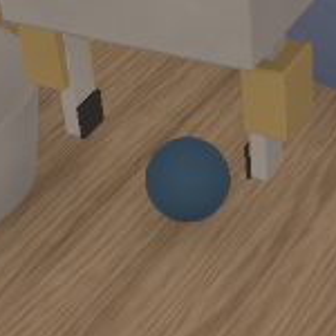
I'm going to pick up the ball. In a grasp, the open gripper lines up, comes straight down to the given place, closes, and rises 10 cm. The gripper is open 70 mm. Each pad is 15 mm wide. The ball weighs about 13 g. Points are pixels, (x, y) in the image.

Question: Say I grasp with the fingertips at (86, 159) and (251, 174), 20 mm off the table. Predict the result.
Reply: It's held firmly, and lifts cleanly.
